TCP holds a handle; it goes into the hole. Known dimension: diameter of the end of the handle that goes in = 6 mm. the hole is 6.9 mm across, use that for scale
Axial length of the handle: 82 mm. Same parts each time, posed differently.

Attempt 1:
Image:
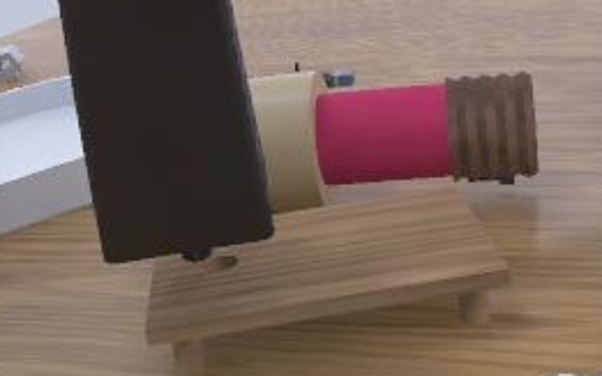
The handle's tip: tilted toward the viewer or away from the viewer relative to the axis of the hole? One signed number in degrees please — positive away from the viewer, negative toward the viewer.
15

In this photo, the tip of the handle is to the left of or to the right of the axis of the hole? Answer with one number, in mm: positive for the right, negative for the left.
-3.7
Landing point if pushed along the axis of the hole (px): (200, 267)

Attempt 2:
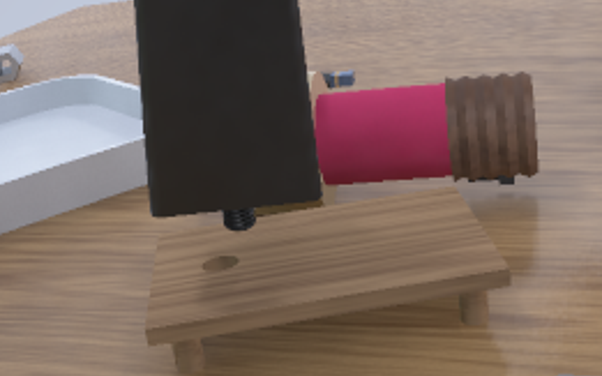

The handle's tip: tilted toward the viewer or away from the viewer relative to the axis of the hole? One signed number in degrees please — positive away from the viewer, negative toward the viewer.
10

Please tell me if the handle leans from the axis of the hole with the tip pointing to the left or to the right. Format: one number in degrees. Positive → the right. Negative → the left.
-3

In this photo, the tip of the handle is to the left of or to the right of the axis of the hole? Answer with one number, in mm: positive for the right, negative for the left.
4.8
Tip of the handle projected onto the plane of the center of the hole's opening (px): (245, 254)

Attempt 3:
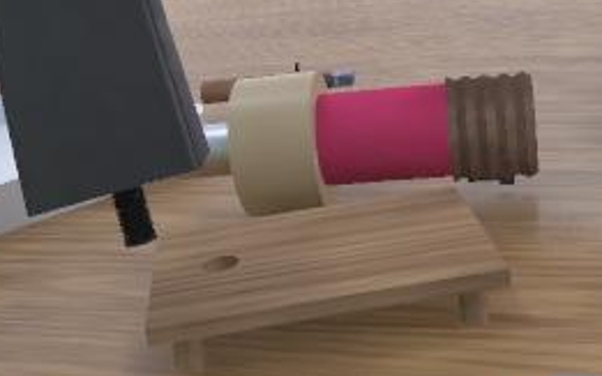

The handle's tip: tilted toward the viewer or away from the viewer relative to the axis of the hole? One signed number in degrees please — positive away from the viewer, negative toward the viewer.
-10

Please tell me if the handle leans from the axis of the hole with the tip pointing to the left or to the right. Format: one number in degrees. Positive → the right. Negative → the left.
4

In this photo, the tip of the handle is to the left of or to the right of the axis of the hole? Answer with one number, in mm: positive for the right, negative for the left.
-12.8
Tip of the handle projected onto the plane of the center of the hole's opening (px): (154, 298)

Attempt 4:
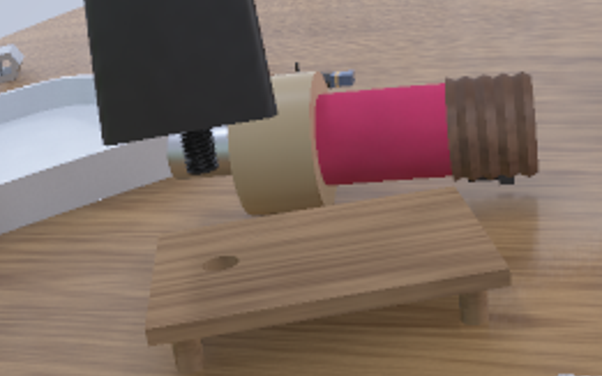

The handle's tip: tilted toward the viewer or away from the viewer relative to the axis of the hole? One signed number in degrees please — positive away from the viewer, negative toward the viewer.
0

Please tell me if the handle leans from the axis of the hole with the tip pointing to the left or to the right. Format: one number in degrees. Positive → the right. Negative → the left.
0

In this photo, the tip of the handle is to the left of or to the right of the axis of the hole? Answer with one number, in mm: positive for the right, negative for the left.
0.0
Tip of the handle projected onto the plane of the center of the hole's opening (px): (220, 263)

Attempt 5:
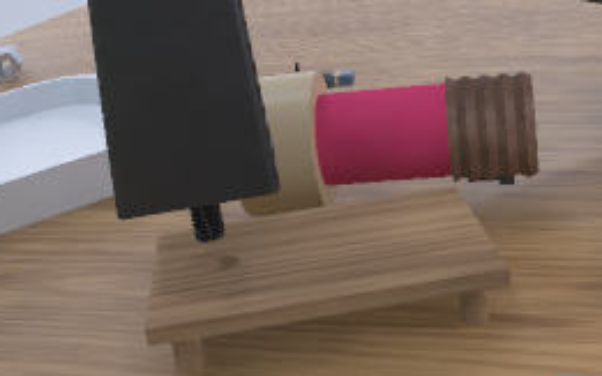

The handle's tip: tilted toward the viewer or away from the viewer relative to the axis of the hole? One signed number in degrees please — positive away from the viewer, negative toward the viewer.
0

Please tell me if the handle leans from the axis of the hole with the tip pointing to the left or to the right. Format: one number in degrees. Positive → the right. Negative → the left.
0

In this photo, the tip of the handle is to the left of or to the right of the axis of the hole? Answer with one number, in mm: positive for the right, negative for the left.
-0.9
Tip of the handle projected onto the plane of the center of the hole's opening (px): (212, 249)

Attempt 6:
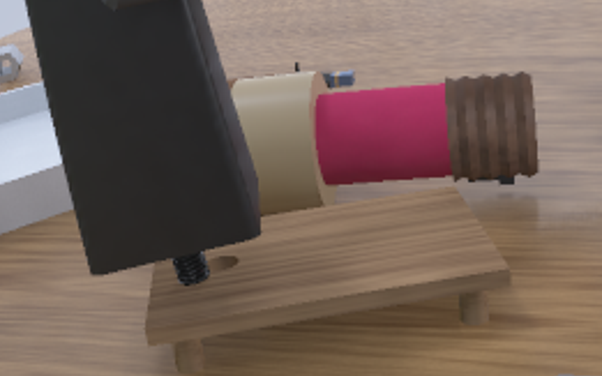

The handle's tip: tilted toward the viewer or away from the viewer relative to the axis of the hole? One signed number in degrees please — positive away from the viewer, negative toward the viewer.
3

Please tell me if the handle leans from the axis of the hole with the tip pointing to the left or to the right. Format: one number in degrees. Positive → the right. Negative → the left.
4

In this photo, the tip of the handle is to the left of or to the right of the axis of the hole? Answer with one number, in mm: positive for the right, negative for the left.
-5.0
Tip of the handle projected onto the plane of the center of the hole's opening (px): (195, 280)

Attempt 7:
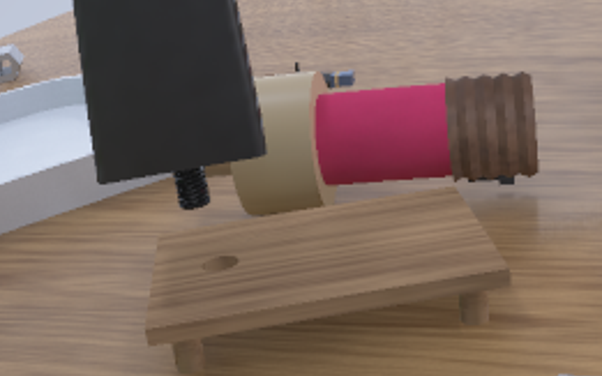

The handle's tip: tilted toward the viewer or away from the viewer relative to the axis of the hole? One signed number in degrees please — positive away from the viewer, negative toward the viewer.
0

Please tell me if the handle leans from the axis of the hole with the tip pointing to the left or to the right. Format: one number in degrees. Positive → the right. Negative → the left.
0

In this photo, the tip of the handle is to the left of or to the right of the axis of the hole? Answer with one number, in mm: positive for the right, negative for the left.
-2.5
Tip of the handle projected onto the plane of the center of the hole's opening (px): (205, 259)

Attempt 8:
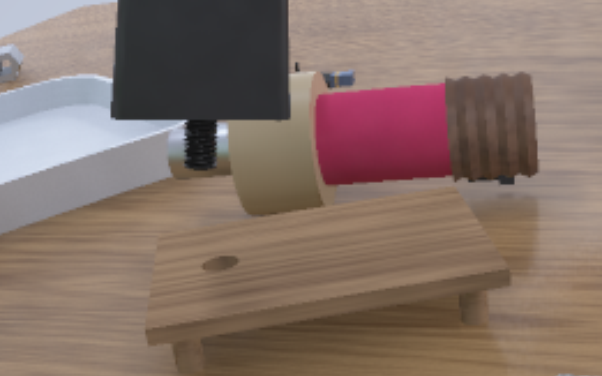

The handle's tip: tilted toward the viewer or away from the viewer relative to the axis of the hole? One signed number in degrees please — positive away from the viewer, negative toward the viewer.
-3

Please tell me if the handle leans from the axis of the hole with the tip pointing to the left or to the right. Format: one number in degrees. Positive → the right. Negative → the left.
-11

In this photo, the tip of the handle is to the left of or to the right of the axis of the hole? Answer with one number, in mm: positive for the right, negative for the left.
-0.3
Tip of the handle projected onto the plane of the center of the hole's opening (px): (219, 267)
